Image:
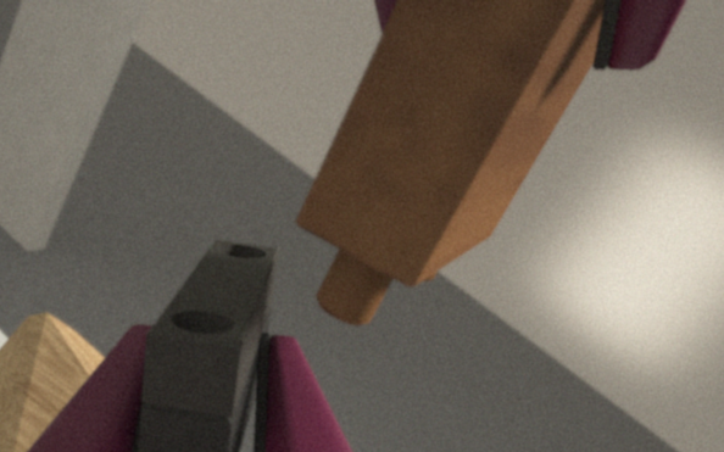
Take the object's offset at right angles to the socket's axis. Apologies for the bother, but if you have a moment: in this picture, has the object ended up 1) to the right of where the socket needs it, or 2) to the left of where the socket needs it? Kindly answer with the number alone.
1

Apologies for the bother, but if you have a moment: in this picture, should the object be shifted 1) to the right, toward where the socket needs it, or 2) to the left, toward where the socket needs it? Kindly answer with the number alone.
2

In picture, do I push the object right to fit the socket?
No

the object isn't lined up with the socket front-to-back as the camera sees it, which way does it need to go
back, away from the camera

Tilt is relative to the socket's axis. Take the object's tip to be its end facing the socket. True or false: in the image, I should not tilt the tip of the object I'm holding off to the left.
True

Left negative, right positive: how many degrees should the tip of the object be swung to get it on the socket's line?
16.6°

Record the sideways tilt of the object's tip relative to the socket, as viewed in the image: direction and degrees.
Left, 16.6°
